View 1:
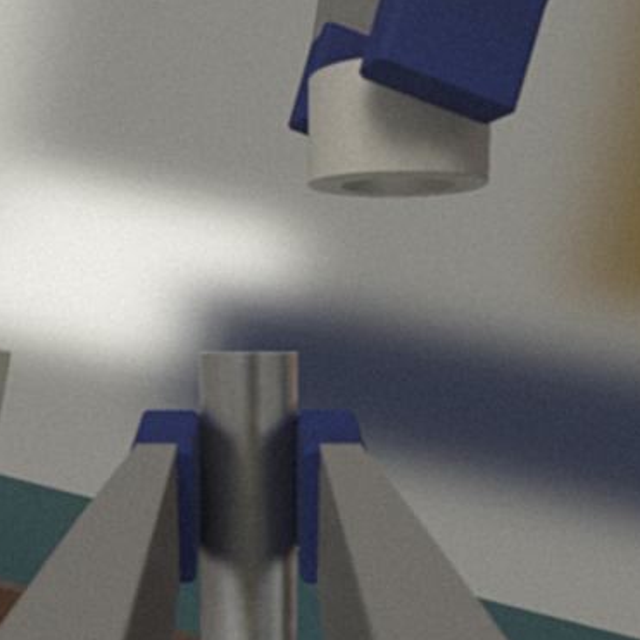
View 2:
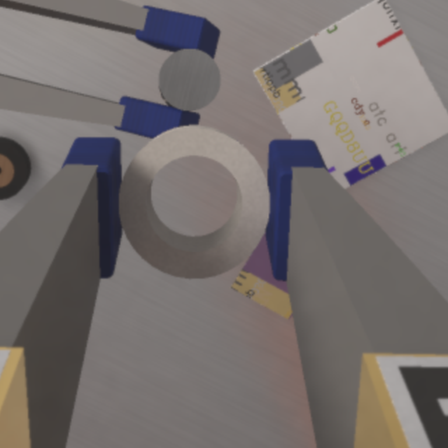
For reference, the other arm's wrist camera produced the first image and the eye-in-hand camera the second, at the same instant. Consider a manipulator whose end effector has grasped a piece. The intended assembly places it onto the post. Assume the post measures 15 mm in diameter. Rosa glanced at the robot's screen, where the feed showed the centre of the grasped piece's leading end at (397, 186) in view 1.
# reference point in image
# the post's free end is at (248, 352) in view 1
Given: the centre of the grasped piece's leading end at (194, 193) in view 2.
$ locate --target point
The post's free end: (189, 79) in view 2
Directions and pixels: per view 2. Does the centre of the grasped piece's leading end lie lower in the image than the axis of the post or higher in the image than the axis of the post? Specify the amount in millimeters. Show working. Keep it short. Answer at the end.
Leading end at (194, 193), post at (189, 79)
Gap along the axis ≈ 26.1 mm
Pushed straight on, it lands at (190, 180)
Its miss has a component of 100.3 px down in the image
Scale that way ≈ 4.15 px/mm
Offset = 100.3 / 4.15 = 24.2 mm
So: 24.2 mm lower
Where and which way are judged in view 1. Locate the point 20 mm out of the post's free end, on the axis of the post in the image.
(248, 220)
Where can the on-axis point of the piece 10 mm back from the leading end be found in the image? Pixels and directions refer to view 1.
(398, 121)
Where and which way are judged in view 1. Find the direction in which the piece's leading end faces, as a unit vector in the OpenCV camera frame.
[-0.01, 1.00, 0.09]
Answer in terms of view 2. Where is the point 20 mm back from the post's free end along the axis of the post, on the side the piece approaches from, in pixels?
(191, 77)
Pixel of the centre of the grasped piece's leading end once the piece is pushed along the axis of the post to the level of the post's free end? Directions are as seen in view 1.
(395, 352)
